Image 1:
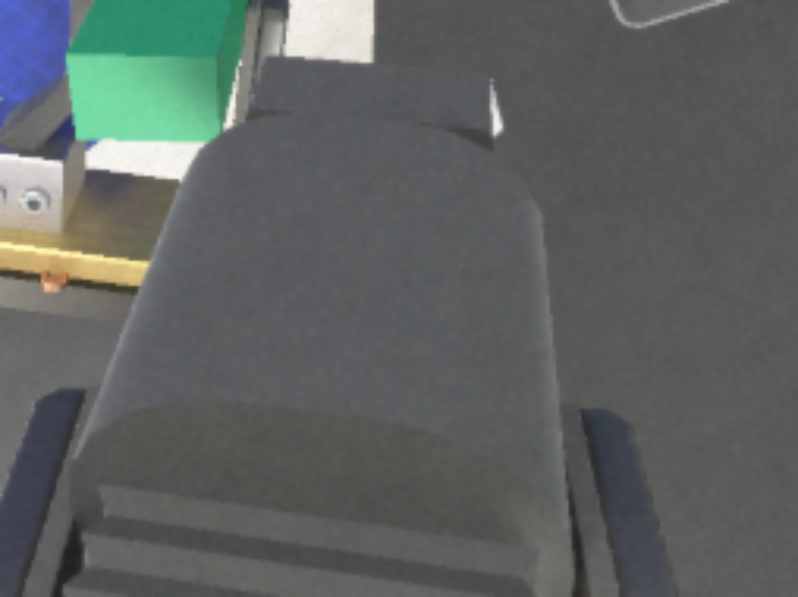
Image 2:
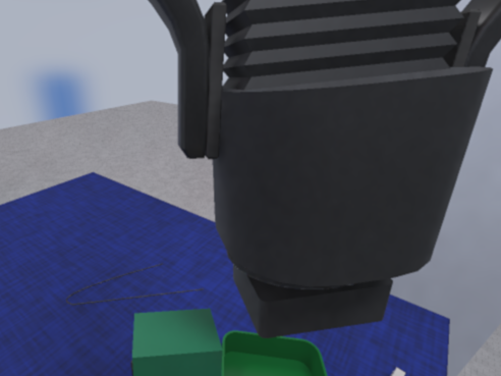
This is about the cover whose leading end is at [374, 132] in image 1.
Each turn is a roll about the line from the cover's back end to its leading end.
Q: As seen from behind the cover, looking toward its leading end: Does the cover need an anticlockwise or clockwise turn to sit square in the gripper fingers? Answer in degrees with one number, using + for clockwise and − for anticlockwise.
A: 0
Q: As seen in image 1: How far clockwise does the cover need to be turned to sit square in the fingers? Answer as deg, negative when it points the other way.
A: 0
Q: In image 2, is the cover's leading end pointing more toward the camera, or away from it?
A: Away
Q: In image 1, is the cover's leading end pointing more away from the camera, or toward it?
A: Away
